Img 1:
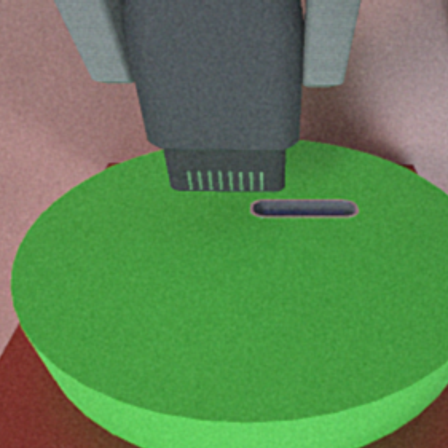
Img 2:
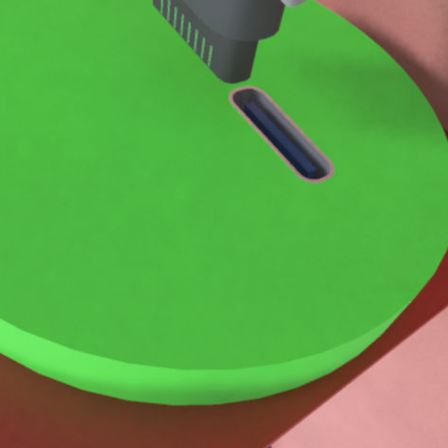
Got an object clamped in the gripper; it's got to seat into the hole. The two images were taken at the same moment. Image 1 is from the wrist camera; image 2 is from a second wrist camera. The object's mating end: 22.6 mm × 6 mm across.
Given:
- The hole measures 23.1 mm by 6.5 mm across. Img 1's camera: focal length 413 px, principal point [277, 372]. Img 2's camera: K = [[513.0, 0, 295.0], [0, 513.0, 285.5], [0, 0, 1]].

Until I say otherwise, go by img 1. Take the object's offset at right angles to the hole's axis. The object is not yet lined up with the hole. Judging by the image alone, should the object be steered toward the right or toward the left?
Toward the right
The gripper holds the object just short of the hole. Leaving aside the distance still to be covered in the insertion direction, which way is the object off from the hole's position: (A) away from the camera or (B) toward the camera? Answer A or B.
B
